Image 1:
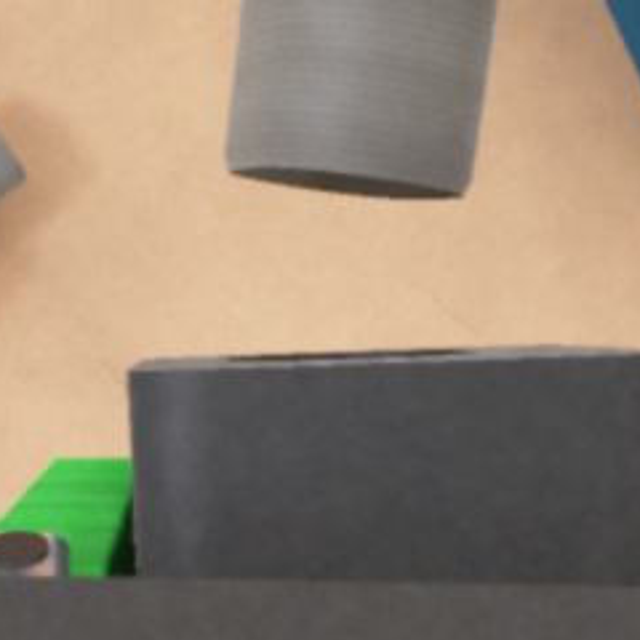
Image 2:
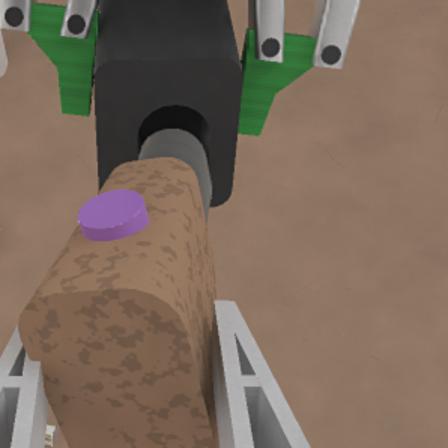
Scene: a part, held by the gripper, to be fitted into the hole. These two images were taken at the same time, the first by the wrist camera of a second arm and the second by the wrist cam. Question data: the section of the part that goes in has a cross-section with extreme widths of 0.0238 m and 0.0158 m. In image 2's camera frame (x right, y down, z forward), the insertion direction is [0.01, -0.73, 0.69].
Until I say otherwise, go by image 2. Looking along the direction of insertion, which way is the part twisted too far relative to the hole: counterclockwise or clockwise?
counterclockwise
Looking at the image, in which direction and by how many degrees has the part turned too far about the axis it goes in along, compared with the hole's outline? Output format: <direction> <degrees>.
counterclockwise 13
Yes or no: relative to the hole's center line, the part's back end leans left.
Yes
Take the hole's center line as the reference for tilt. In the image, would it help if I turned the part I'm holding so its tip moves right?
No
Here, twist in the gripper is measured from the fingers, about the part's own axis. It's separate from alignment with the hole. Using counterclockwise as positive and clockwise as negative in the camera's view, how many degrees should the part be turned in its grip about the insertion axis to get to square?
-13°
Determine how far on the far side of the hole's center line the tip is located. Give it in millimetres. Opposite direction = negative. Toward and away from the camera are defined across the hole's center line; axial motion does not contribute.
-2.4
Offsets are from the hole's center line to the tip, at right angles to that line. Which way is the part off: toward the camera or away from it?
Toward the camera, 2.4 mm.
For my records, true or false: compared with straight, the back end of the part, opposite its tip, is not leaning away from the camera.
True
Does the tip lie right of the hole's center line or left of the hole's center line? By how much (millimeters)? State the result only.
0.5 mm right
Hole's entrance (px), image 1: [347, 355]
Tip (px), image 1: [341, 184]
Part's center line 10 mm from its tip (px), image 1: [360, 41]
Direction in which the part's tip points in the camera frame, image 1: [-0.13, 0.97, 0.22]
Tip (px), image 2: [176, 171]
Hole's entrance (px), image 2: [173, 152]
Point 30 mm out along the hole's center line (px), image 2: [178, 223]
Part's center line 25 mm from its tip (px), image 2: [163, 231]
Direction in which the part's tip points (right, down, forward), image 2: [0.17, -0.70, 0.70]
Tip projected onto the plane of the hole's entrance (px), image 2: [174, 144]
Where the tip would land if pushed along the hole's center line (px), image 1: [346, 355]
